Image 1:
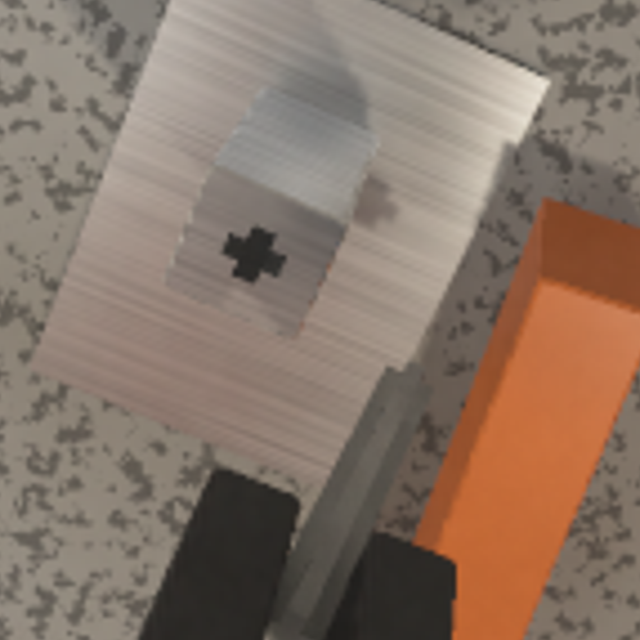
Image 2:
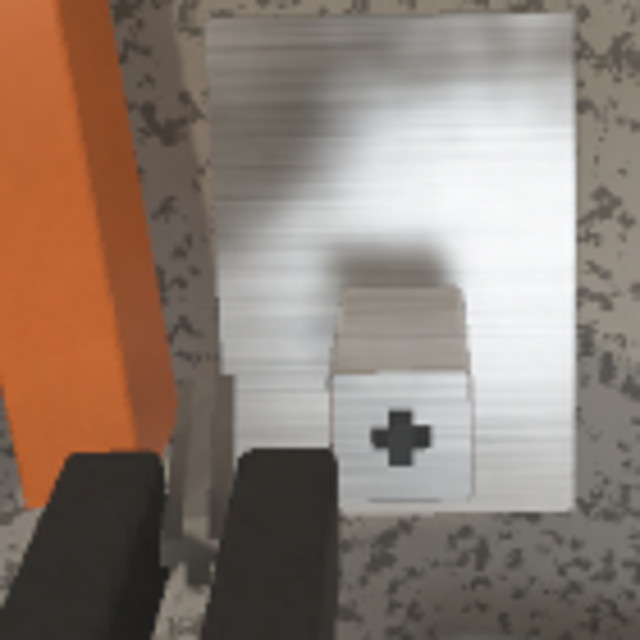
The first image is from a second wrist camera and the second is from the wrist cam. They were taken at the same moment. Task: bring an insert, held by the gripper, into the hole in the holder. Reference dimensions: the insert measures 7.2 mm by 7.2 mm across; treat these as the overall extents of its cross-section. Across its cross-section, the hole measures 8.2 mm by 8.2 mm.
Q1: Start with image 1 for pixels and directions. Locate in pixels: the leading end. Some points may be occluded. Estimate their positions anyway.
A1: (407, 383)
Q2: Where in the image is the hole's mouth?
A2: (253, 255)
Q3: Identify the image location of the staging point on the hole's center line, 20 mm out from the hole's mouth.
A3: (218, 326)
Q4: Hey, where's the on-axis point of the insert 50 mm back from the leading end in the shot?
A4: (286, 633)
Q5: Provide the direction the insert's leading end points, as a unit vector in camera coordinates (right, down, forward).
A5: [0.18, -0.37, 0.91]
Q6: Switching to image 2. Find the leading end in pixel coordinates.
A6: (208, 385)
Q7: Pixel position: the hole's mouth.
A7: (401, 437)
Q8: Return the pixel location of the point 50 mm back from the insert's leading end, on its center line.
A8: (196, 549)
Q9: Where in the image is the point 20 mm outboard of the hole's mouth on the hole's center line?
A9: (399, 510)
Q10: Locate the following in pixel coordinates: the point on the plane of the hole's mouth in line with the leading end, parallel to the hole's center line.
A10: (209, 383)
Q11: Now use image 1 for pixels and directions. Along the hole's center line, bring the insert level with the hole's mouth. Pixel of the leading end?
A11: (407, 380)
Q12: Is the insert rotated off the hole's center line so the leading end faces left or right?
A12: right
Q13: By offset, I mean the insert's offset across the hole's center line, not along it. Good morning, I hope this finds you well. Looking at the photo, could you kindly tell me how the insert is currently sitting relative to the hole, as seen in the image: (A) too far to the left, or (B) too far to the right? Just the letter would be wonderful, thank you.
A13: B
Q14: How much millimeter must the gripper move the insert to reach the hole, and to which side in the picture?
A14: 24.8 mm to the left
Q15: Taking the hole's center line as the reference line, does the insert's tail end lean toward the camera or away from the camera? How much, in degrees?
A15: away, 4°
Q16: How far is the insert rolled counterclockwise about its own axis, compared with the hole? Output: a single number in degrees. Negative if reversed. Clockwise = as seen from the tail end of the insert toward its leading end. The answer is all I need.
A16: 0
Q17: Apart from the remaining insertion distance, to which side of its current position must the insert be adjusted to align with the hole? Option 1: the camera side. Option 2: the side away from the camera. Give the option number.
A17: 1
